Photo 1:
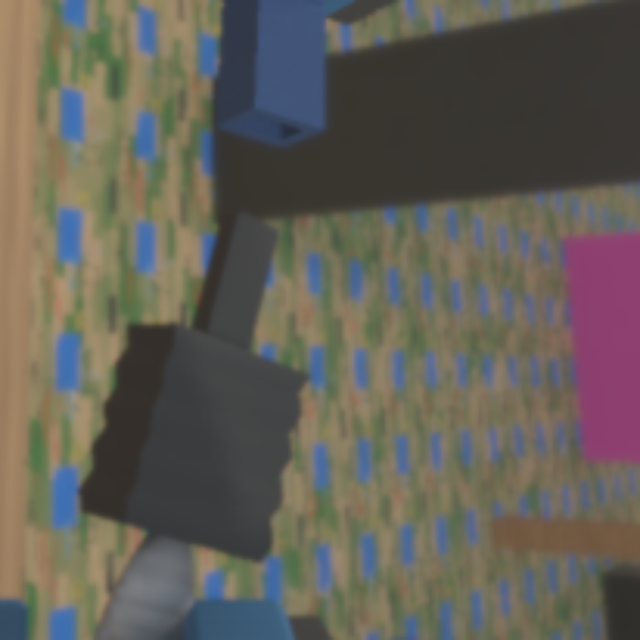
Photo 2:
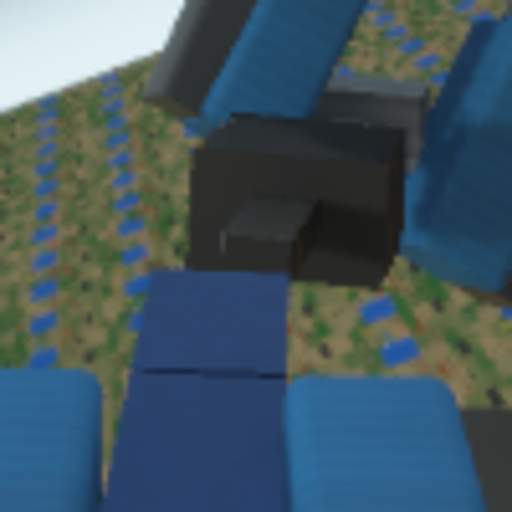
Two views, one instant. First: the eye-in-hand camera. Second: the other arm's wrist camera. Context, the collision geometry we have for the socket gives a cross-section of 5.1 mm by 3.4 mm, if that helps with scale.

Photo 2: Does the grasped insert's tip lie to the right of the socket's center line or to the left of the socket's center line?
right
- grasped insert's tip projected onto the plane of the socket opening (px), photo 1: [254, 123]
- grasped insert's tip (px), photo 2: [255, 259]
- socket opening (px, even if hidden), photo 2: [218, 324]
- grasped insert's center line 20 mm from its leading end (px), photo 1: [189, 461]

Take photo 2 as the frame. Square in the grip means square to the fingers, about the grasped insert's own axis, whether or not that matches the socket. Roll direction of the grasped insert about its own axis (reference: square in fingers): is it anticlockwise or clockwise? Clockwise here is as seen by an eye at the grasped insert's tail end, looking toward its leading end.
clockwise
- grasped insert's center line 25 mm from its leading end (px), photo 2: [317, 173]
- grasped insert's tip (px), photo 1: [250, 221]
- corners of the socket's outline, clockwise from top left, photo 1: [234, 126], [258, 115], [304, 130], [280, 140]

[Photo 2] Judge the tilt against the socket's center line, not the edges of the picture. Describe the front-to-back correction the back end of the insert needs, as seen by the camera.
Leaning toward the camera

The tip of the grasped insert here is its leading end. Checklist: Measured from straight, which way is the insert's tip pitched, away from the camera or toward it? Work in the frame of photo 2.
The tip is pitched 7° toward the camera.
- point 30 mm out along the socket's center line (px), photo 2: [239, 144]
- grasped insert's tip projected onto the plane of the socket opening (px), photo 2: [250, 323]
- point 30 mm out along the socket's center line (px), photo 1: [258, 485]
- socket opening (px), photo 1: [269, 128]

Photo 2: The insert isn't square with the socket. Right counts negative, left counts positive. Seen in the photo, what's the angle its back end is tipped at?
-10°

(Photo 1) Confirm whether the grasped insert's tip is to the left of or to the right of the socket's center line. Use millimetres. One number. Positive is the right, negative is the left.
-1.4

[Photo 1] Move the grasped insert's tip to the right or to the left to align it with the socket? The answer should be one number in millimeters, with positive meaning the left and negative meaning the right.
-1.4
